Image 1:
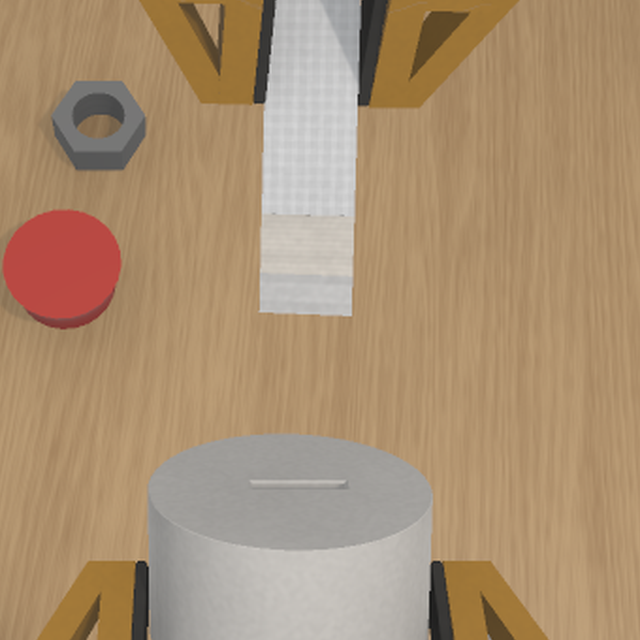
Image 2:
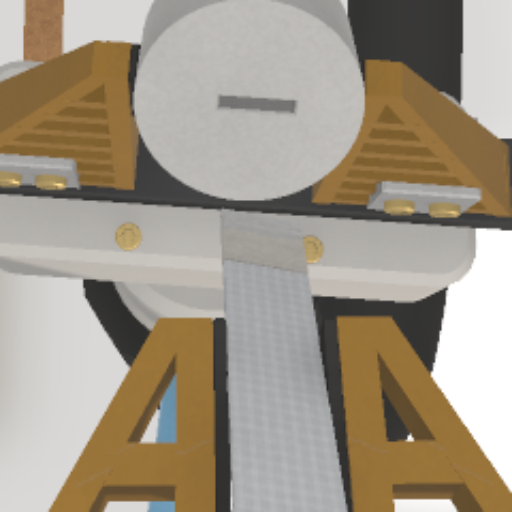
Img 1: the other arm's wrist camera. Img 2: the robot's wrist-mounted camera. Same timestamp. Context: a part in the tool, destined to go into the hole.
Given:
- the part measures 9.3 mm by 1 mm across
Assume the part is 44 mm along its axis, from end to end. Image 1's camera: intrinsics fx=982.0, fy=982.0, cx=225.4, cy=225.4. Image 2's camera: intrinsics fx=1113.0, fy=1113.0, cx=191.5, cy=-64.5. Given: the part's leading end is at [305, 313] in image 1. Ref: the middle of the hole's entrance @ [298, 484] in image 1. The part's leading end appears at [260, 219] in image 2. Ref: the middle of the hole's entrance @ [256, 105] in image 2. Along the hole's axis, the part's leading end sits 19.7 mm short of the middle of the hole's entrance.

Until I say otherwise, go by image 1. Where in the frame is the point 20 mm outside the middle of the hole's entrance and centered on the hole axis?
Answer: [300, 302]
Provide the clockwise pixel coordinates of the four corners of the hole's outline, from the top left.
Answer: [251, 480], [344, 480], [346, 487], [252, 487]
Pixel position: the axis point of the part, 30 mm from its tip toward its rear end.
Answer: [313, 13]
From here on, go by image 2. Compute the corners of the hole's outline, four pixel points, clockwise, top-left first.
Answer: [219, 96], [295, 101], [294, 114], [218, 108]
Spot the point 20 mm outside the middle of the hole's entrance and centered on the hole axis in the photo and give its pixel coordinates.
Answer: [261, 194]
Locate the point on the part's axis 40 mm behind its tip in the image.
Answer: [287, 483]
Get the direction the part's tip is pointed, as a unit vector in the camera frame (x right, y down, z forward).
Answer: [0.00, -0.30, 0.95]
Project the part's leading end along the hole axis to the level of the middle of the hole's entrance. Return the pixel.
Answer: [255, 128]
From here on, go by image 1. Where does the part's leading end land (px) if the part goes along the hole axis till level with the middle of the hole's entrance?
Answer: [303, 498]
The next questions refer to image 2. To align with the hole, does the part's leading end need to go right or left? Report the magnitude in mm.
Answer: 0 mm
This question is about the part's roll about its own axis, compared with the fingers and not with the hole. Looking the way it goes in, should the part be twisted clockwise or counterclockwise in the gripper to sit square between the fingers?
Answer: It should be twisted counterclockwise in the gripper.
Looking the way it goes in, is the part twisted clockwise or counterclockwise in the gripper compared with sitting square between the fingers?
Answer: It's twisted clockwise in the gripper.
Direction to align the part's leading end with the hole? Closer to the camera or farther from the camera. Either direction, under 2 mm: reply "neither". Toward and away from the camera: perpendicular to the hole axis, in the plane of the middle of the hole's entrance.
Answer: Closer
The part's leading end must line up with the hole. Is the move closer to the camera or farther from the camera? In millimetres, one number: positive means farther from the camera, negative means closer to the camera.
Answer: -4
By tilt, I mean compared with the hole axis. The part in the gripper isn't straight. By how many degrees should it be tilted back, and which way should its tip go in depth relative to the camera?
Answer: 4°, tip toward the camera
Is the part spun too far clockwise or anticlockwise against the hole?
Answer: clockwise
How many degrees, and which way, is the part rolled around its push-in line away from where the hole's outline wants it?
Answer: 8° clockwise.
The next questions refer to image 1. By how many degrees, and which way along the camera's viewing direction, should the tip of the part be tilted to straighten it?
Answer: 5° away from the camera
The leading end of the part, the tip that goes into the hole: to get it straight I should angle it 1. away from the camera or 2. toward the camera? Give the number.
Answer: 1
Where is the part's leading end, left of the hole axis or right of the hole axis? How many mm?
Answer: 0 mm
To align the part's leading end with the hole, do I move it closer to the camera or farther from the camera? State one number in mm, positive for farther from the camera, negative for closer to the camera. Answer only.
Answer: +4
